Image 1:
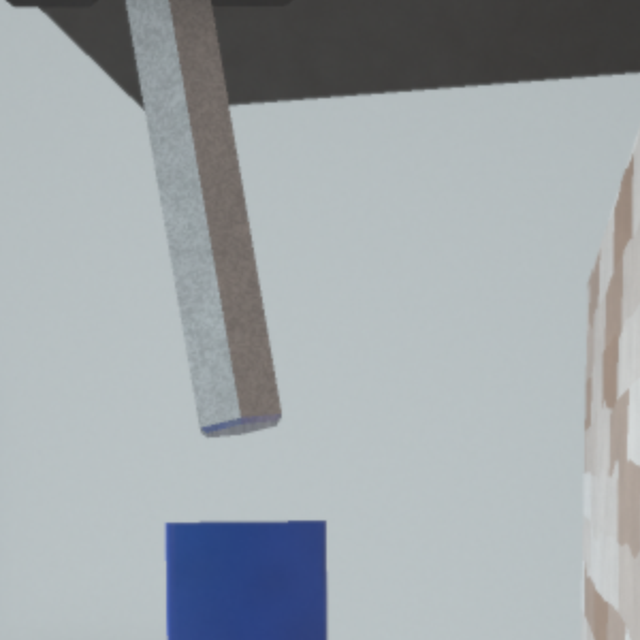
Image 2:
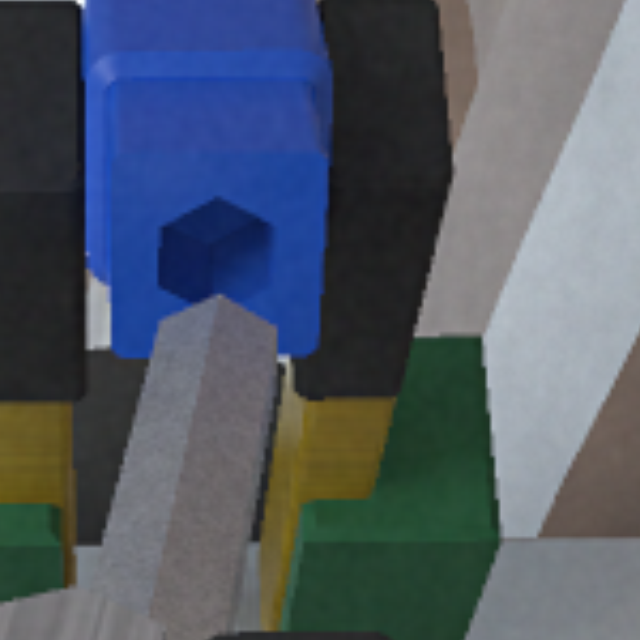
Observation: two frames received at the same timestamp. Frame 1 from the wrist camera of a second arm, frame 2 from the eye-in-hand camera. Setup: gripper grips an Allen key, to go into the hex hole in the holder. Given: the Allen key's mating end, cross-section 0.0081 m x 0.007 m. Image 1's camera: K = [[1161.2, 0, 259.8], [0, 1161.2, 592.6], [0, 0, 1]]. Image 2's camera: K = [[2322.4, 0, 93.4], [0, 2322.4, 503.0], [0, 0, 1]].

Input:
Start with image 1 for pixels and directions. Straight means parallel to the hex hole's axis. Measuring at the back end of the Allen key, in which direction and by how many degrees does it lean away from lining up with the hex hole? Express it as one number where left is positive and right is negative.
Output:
+9°
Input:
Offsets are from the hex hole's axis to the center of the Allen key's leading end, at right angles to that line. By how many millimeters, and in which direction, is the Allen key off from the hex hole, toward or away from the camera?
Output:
2.0 mm toward the camera
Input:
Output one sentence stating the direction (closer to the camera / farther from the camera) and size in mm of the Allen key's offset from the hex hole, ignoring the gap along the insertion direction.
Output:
The Allen key is 2.0 mm closer to the camera.
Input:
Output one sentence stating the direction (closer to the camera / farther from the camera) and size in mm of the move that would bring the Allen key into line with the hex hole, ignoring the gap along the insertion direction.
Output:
Move it 2.0 mm farther from the camera.
